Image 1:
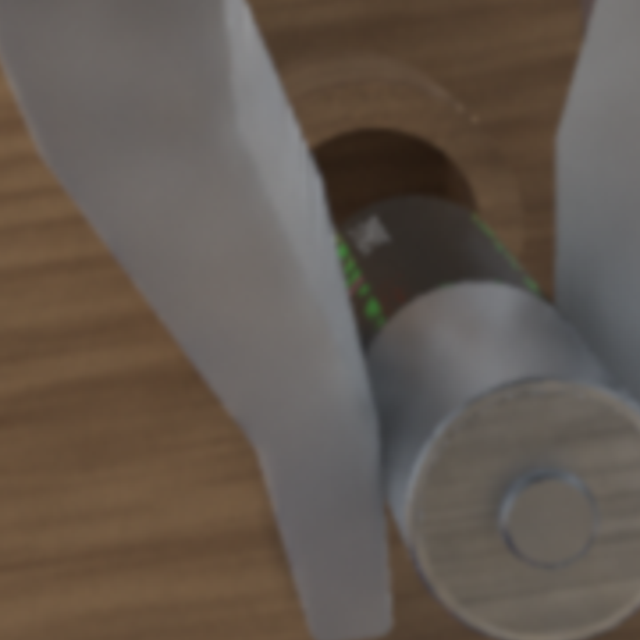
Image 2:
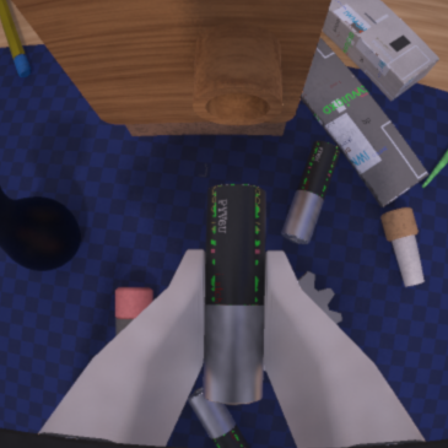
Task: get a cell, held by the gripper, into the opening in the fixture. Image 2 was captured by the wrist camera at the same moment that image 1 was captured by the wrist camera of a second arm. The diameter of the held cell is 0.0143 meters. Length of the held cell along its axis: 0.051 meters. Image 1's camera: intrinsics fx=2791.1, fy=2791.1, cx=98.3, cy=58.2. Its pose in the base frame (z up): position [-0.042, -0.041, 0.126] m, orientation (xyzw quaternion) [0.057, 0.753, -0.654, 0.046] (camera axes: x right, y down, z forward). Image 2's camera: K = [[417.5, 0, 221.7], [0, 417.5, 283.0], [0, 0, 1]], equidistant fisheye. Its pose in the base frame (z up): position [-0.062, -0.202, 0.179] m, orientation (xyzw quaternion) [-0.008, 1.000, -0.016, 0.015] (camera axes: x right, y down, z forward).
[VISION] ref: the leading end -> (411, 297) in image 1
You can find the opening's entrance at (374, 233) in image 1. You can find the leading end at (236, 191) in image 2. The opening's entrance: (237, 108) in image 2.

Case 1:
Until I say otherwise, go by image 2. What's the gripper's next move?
It's lined up and straight, so push it straight in.
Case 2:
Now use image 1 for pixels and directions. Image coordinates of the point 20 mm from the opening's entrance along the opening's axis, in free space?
(409, 290)
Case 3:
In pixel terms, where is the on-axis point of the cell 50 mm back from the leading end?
(546, 514)
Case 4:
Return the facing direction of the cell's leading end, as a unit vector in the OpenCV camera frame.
[-0.03, -0.14, 0.99]
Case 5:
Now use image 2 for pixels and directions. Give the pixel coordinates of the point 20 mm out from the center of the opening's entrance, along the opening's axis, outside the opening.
(237, 181)
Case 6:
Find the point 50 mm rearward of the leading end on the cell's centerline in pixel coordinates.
(232, 397)
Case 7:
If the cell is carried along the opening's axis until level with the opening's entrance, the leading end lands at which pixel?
(237, 107)
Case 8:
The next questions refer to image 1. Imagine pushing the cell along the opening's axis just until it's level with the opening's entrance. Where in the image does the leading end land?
(371, 232)
